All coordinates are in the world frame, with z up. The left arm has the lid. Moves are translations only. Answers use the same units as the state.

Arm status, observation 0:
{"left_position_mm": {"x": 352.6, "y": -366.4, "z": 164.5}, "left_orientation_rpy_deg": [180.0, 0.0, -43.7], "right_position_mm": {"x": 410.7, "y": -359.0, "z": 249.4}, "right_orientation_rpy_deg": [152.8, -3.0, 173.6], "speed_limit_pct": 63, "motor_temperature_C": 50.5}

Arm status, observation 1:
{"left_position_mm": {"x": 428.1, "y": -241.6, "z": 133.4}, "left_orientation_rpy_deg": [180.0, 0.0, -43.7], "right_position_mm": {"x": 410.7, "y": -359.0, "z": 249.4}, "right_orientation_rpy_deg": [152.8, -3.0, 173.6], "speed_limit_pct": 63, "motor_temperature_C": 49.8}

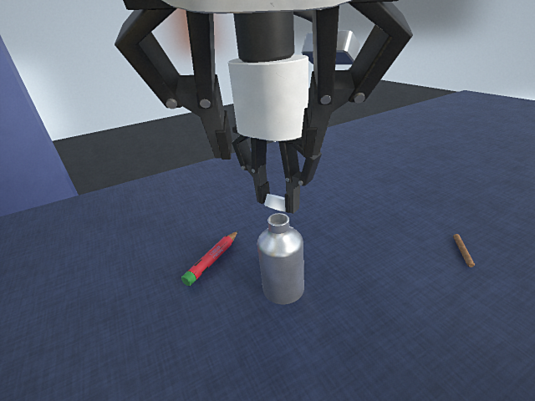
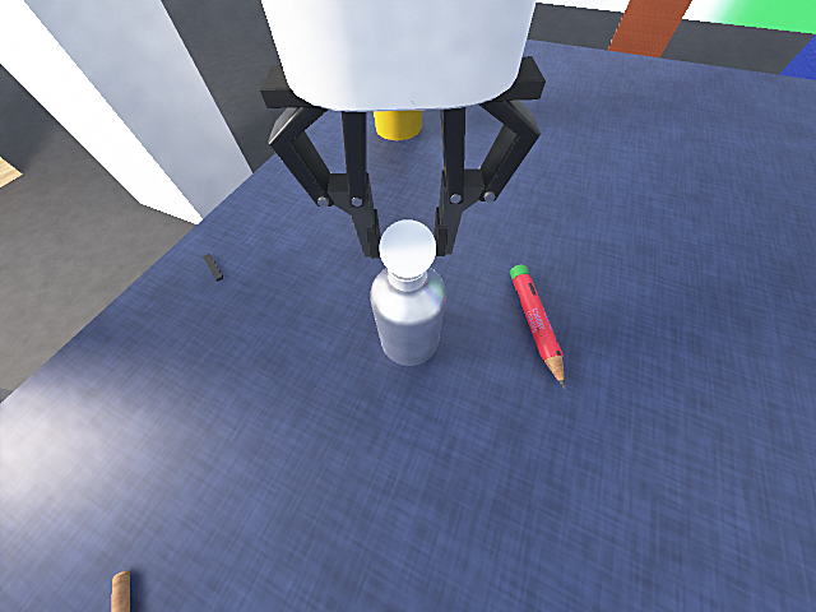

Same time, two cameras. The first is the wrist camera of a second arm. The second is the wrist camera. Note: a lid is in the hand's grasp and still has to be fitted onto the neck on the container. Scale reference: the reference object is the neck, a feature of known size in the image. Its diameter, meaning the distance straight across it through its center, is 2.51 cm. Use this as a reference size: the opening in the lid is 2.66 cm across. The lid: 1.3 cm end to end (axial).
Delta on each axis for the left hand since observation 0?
{"x": 75.5, "y": 124.8, "z": -31.1}
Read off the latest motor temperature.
49.8 C
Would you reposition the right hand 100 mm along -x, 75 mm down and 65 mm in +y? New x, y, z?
{"x": 310.7, "y": -294.0, "z": 174.4}
